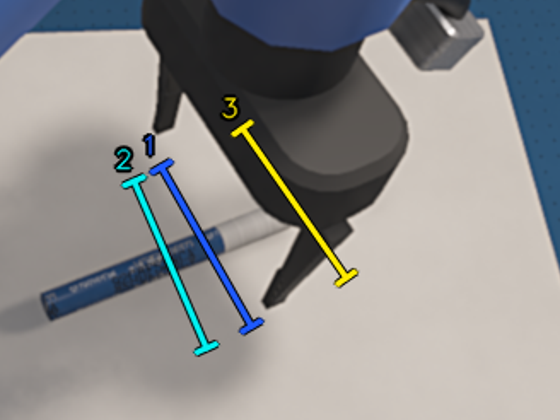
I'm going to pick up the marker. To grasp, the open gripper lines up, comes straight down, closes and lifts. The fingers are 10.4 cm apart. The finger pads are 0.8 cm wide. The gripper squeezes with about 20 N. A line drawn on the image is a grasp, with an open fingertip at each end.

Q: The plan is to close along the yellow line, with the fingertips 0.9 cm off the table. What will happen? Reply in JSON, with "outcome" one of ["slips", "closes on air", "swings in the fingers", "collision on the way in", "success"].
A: {"outcome": "closes on air"}
